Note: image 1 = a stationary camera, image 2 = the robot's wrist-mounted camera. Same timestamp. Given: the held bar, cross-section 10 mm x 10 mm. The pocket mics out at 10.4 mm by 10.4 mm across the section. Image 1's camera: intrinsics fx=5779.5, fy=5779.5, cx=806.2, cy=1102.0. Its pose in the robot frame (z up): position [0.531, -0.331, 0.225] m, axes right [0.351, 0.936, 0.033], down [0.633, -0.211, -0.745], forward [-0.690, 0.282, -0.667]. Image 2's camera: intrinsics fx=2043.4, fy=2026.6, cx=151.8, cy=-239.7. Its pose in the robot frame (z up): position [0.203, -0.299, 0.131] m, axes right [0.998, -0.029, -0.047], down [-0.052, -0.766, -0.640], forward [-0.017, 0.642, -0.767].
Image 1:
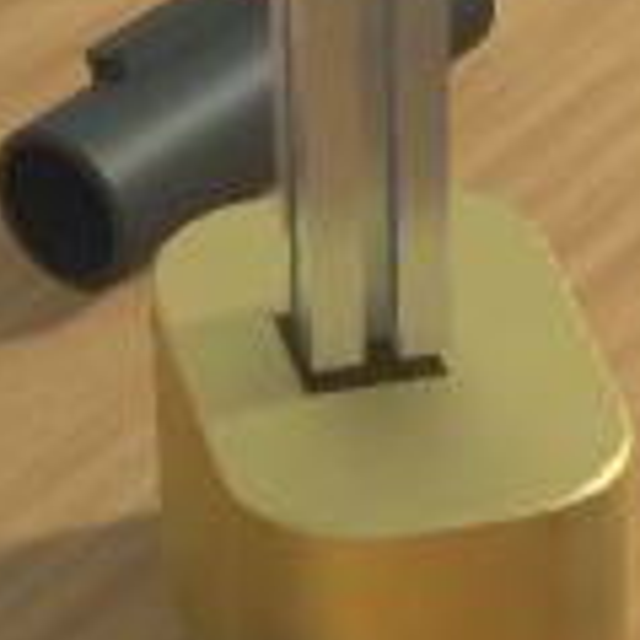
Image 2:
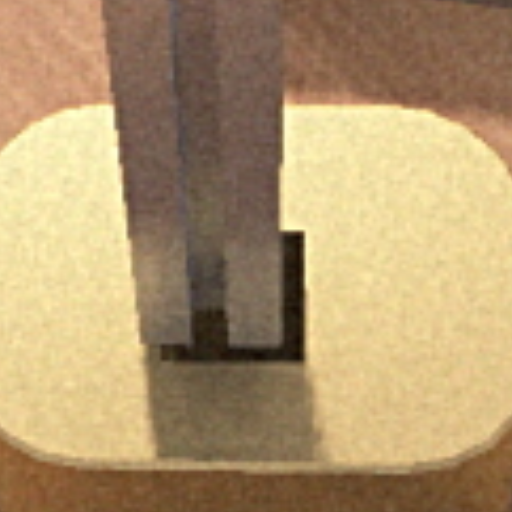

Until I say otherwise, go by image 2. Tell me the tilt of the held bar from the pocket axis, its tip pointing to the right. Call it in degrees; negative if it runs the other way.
-0.2
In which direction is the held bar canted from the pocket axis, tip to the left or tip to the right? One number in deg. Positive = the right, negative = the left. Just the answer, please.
-0.2
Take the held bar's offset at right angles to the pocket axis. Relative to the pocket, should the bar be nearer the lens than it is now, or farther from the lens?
Nearer
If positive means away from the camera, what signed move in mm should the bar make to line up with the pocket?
-0.9 mm
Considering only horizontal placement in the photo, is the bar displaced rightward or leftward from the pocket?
It's displaced leftward.
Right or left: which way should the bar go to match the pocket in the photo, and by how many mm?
Right, 1.6 mm
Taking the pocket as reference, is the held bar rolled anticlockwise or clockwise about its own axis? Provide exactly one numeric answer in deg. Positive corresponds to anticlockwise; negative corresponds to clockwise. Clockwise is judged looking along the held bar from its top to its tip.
0.0
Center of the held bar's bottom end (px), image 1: (364, 321)
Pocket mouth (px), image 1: (359, 345)
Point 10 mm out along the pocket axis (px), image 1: (357, 225)
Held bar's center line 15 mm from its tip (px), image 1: (361, 140)
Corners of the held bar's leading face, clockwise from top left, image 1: (279, 292), (416, 273), (450, 351), (312, 371)
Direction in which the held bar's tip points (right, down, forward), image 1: [-0.04, 0.74, 0.67]
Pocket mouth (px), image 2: (234, 295)
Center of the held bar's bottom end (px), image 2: (211, 280)
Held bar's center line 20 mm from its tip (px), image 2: (204, 145)
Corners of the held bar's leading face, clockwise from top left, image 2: (145, 217), (279, 219), (280, 346), (140, 344)
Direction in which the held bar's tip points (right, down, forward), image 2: [0.04, 0.64, 0.77]
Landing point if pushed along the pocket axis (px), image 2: (211, 284)
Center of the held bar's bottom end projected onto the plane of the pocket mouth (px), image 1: (364, 330)
